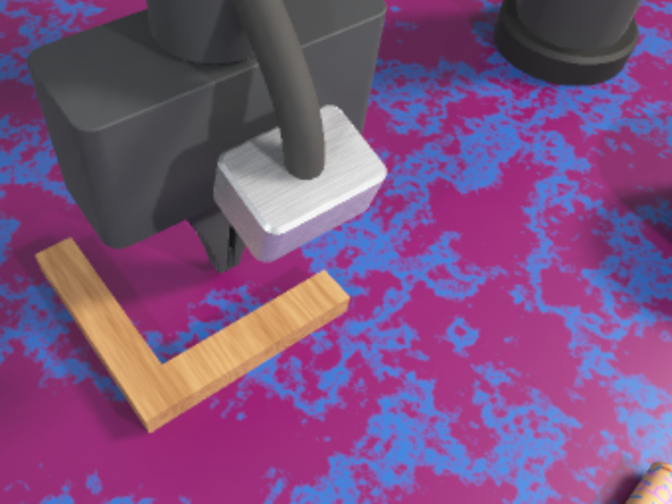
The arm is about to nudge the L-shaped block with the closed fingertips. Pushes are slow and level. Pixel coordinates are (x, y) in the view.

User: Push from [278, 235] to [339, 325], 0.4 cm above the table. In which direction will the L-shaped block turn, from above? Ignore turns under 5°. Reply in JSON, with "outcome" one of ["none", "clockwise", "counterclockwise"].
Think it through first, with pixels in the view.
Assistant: In the view, it goes mostly down.
The center of mass is at [177, 332].
The push's line passes right of the center of mass.
Pushing down, right of the center of mass, turns it clockwise.
Answer: {"outcome": "clockwise"}
